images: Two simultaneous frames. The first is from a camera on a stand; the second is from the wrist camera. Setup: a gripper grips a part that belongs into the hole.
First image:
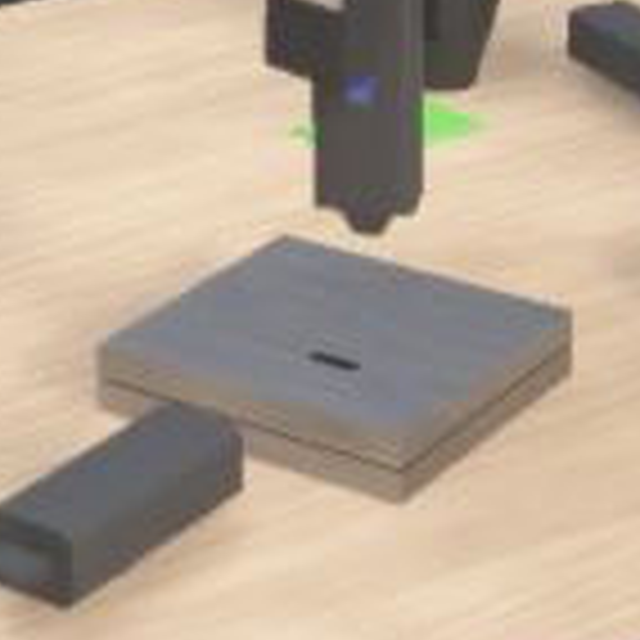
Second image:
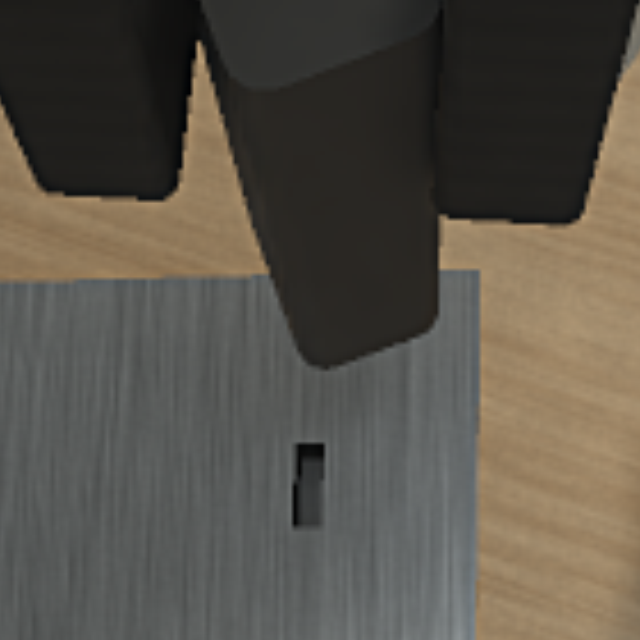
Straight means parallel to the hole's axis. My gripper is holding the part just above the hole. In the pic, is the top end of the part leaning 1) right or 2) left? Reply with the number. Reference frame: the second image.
1

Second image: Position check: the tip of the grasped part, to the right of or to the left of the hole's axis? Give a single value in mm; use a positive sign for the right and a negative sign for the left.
8.1

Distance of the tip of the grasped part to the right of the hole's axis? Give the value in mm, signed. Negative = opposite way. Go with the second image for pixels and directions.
8.1

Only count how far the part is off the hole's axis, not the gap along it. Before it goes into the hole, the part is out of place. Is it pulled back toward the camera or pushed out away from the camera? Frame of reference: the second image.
Pushed out

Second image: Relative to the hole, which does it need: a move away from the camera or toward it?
toward

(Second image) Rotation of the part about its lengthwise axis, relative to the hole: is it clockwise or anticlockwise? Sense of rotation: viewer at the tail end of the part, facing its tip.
Anticlockwise

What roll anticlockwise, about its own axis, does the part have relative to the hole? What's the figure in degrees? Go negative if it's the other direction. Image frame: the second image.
21

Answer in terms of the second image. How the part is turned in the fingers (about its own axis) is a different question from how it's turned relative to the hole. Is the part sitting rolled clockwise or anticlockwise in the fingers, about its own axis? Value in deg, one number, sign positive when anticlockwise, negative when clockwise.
25
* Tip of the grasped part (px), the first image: [368, 234]
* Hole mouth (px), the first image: [334, 361]
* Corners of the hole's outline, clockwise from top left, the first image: [306, 358], [316, 351], [362, 365], [352, 371]
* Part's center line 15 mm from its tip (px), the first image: [367, 135]
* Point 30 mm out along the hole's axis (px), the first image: [334, 168]
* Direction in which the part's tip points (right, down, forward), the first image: [0.03, 0.98, 0.22]
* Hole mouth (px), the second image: [308, 485]
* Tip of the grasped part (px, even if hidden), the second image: [347, 290]
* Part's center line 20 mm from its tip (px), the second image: [329, 167]
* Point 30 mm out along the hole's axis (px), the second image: [261, 381]
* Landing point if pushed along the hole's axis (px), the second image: [370, 389]
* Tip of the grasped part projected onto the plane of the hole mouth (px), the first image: [367, 390]

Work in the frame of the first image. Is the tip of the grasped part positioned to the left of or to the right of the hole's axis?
Right

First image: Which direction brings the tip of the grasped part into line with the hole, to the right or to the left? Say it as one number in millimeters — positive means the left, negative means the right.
4.9
